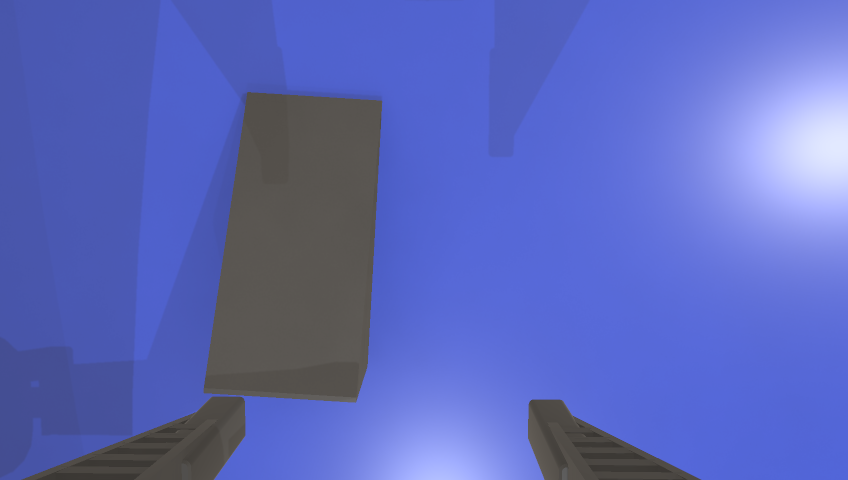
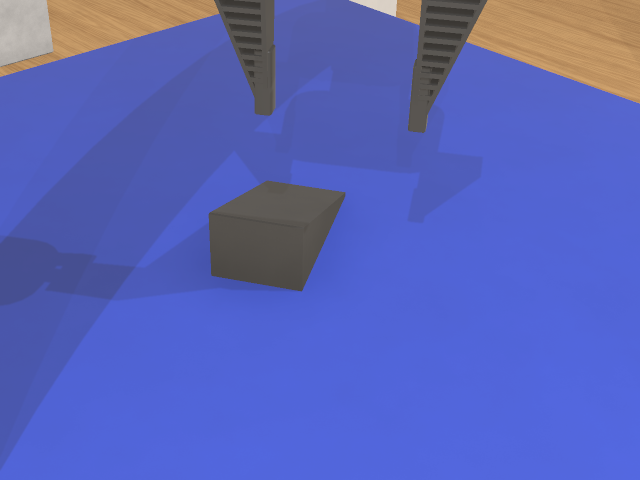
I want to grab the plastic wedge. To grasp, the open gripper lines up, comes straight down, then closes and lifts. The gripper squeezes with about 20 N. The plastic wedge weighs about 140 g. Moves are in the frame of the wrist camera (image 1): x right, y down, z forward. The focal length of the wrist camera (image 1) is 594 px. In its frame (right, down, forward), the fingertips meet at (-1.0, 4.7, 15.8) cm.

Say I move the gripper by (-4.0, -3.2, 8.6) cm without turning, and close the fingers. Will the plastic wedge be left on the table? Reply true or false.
false

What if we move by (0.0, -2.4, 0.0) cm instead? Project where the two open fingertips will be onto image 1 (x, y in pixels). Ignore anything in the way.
(245, 326) and (527, 329)

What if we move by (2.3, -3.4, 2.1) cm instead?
(344, 283) and (592, 286)
